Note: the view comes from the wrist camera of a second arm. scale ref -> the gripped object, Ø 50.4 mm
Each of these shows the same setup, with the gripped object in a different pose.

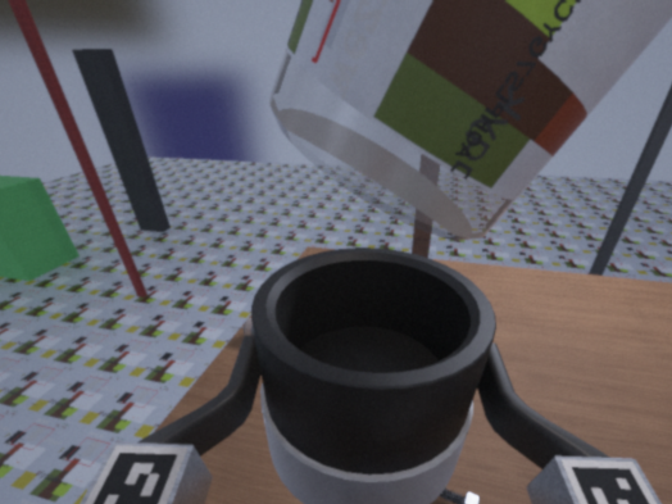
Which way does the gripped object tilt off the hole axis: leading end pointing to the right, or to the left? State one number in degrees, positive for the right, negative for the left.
-27

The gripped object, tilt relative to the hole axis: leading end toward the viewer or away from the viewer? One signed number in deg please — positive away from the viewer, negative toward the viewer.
1

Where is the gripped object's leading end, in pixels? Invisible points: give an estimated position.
[381, 170]

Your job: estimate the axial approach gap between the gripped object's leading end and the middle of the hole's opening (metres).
0.0338

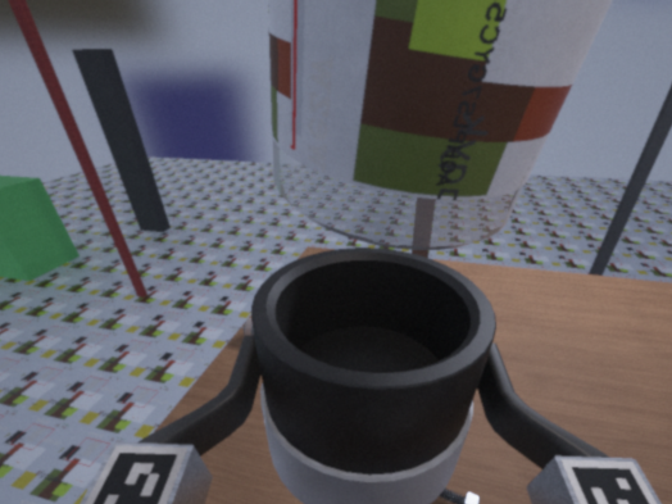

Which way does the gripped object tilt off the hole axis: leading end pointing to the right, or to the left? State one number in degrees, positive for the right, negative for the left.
-6

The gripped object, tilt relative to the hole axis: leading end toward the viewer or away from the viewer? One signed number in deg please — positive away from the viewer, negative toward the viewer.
7

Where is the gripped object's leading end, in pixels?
[389, 191]

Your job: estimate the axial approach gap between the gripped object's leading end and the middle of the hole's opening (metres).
0.0291

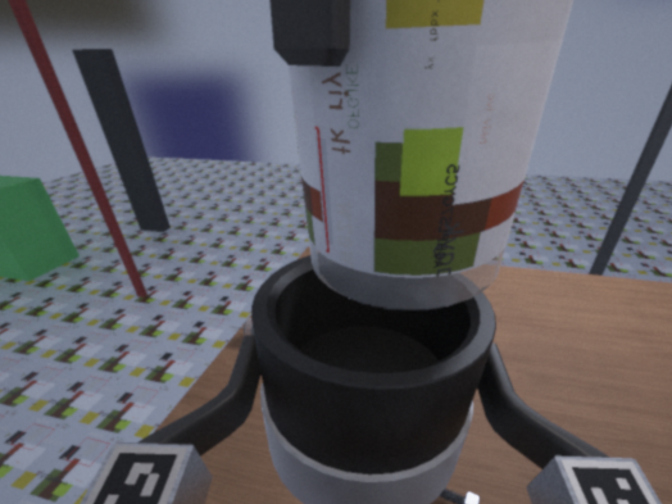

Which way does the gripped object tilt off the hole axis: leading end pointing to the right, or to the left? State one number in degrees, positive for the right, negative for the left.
3

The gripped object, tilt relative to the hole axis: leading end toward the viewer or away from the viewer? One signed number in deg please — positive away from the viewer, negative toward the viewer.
4

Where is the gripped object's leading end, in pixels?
[402, 258]

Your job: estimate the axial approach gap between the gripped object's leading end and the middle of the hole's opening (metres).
0.0080

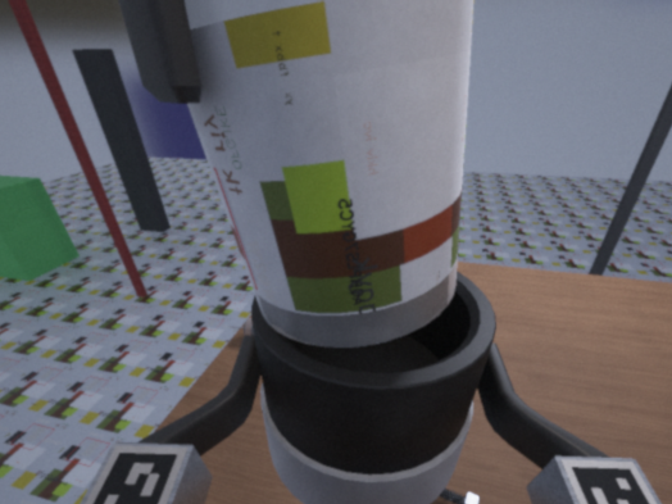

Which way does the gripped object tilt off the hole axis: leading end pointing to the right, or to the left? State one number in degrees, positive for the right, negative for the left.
9

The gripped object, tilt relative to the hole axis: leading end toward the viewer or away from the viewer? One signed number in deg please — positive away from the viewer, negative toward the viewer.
2

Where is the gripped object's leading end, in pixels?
[356, 287]

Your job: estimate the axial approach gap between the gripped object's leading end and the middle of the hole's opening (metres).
0.0037

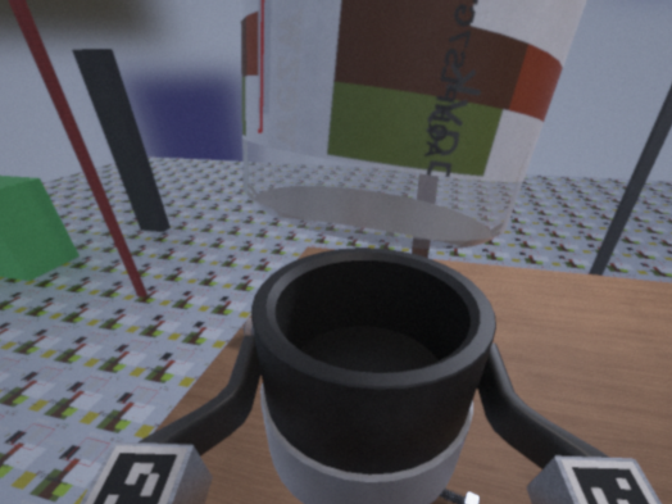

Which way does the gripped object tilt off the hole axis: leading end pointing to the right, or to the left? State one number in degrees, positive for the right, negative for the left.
-6

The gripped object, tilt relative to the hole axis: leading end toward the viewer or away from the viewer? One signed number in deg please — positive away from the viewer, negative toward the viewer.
-7

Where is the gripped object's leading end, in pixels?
[373, 209]

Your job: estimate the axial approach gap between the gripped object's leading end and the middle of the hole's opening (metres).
0.0280

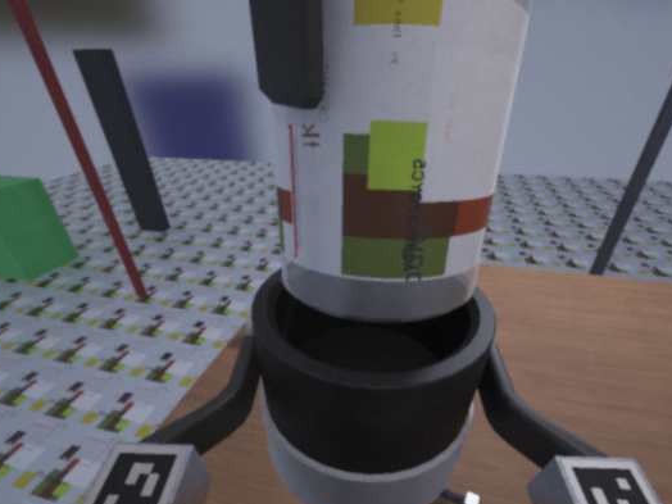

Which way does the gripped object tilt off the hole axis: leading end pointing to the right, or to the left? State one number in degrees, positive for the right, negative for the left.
1

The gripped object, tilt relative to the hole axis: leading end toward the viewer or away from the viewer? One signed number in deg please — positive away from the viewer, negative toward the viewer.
-9

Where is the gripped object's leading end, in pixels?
[376, 281]

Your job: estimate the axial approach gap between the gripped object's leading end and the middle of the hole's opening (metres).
0.0036
